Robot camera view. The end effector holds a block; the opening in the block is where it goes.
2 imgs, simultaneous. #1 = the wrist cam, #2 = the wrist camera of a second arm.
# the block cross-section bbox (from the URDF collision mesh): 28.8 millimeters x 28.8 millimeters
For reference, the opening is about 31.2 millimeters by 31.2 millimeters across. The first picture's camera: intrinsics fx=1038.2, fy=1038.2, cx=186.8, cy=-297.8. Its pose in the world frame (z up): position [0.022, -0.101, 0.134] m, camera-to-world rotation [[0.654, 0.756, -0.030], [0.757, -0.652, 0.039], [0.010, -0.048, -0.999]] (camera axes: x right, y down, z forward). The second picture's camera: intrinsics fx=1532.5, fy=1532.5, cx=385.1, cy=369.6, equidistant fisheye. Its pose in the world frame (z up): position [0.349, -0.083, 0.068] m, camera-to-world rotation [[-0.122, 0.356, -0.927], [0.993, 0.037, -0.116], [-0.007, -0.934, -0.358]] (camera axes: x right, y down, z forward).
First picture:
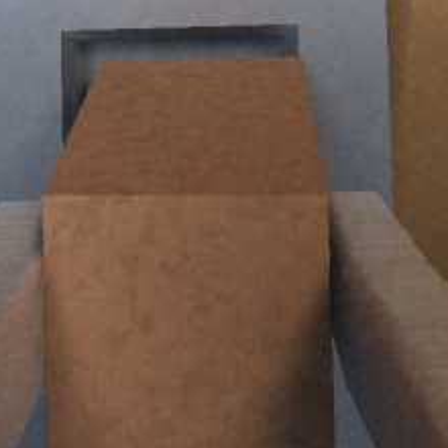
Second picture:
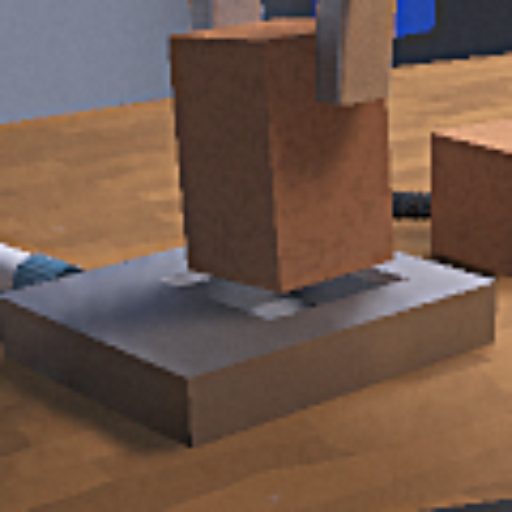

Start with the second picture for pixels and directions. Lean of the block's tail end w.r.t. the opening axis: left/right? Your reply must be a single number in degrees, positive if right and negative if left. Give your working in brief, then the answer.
Tip at (290, 265)
30 mm back along its center line: (279, 113)
If it were straight, that would be at (286, 113)
The difference has a component of 6.9 px left
At about 5.28 px/mm, that's 6.9 / 5.28 = 1.3 mm
Its tail end leans asin(1.3 / 30) = 2° that way, so its tip points right
Answer: -2
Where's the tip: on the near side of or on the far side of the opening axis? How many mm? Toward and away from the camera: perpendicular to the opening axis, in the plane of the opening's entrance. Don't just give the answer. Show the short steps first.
The second picture: tip at (290, 265), opening at (282, 278)
The first picture: tip at (204, 159), opening at (182, 148)
Let g be the gap along the axis, d the offset away from the second picture's camera, and s the offset to the right in the second picture
s ≈ 1.7 mm
In the second picture it looks 2.5 mm out along the axis: 0.95 g + 0.3 d = 2.5
In the first picture it looks 3.2 mm across the axis (right is positive): -0.78 d + 0.63 s = 3.2
Solving: g = 3.5 mm, d = -2.7 mm
Answer: Near side, 2.7 mm
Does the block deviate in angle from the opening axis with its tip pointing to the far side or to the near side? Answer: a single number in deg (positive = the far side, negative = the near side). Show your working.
If it were straight, the block would be seen about 73° from end-on
It's seen about 76° from end-on
Its tail end leans 76 - 73 = 3° to the far side, so its tip points to the near side
Answer: -3
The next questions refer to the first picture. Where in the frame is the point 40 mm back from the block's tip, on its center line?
(190, 309)
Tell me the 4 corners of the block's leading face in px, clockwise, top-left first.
(102, 58), (301, 57), (307, 261), (107, 261)
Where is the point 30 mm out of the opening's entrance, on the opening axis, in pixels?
(183, 244)
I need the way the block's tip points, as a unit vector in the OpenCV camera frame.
[0.05, 0.04, 1.00]
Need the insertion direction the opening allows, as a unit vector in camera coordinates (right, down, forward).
[-0.01, 0.05, 1.00]
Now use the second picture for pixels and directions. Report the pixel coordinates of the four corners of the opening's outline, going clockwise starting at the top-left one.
(171, 278), (291, 246), (394, 278), (271, 314)
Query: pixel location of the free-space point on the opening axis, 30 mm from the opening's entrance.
(278, 129)
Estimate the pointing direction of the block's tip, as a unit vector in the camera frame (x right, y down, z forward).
[0.05, 0.95, 0.32]
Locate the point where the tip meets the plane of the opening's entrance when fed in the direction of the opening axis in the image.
(291, 282)
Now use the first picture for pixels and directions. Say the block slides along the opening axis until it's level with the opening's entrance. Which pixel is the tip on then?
(203, 150)
